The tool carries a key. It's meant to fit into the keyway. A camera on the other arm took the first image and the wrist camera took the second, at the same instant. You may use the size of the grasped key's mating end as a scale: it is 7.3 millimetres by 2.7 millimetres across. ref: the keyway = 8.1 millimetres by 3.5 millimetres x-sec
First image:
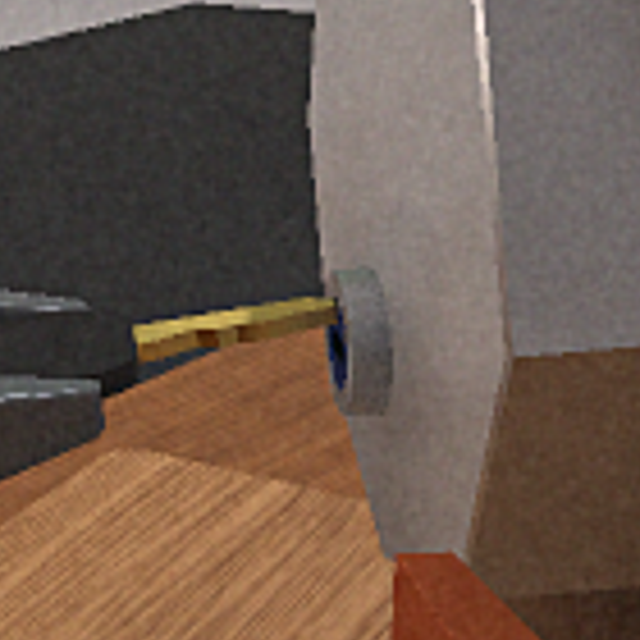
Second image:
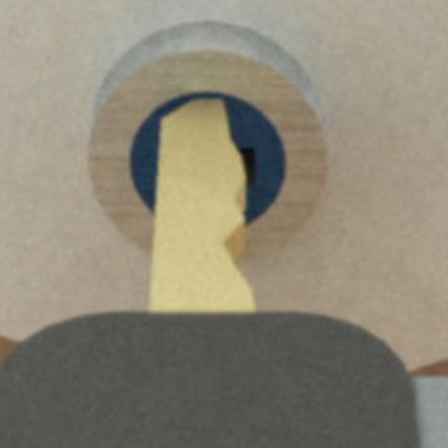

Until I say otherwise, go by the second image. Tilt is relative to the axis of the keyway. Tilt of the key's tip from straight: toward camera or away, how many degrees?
Toward, 4°
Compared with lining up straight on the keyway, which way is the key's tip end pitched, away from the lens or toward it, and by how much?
Toward the lens, 4°
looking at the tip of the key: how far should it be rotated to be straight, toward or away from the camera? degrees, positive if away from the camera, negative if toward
+4°
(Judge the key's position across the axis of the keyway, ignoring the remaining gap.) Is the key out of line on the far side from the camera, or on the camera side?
On the camera side, 4.8 mm.
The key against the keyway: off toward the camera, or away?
toward the camera
